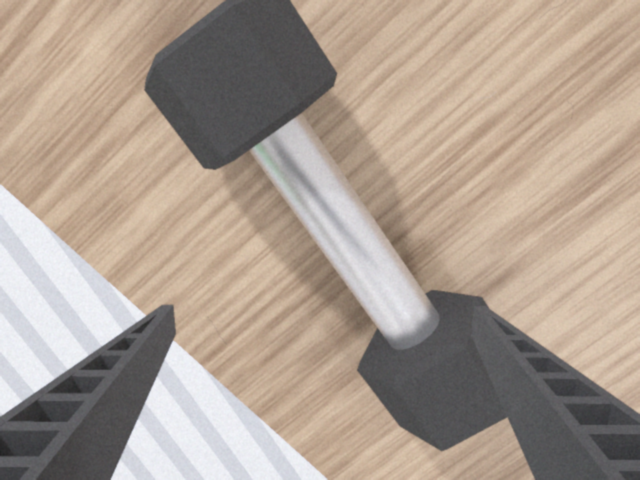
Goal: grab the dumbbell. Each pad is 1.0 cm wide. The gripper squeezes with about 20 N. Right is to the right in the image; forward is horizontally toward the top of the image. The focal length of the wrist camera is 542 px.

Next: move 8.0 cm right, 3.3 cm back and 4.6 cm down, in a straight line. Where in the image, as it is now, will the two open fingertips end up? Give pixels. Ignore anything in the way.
(411, 342) and (636, 343)

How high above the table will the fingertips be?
3.6 cm

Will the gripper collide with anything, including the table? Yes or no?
Yes
